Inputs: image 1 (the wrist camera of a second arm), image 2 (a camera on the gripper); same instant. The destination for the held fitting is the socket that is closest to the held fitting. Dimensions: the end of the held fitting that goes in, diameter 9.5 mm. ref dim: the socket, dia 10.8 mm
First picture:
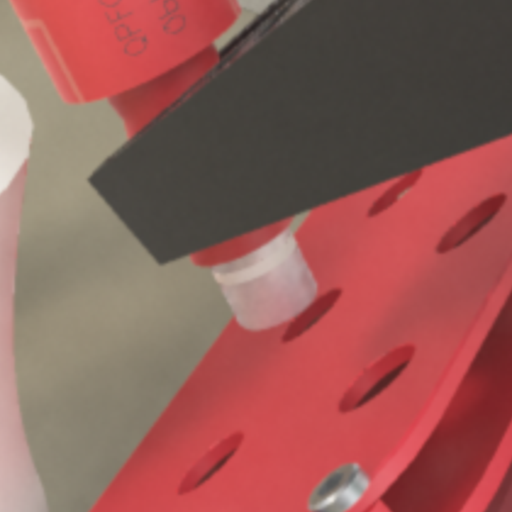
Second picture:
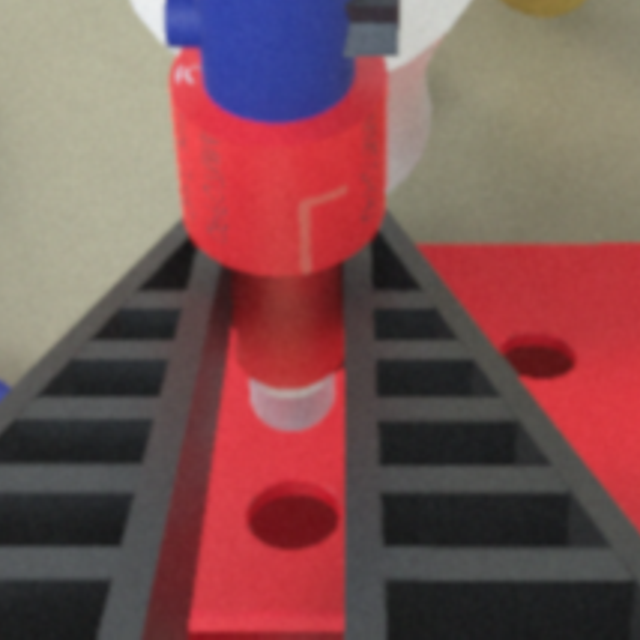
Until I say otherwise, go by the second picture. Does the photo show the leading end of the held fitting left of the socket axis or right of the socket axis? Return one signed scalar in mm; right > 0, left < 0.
0.4

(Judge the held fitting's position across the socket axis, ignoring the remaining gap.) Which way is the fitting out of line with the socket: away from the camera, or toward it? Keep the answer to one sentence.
It is out of line away from the camera.

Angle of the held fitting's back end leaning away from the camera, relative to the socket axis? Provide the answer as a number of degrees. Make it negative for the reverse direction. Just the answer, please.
-18

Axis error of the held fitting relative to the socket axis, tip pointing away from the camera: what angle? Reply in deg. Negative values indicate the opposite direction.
18
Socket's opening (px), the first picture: (375, 377)
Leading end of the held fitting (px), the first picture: (279, 306)
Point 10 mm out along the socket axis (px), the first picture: (316, 311)
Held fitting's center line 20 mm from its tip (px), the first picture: (199, 149)
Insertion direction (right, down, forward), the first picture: [0.66, 0.72, 0.22]
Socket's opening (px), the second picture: (293, 513)
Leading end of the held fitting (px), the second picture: (292, 396)
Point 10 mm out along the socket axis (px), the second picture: (290, 437)
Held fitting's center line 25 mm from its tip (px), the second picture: (286, 241)
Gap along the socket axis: 12.6 mm
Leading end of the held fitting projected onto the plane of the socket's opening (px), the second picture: (296, 489)
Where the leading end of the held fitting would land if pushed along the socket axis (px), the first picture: (353, 389)

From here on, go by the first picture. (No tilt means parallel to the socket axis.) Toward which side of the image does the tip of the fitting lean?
Left

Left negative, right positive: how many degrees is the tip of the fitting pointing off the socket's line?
-14°

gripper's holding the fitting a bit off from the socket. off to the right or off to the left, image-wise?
to the left

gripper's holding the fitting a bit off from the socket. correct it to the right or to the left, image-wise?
to the right
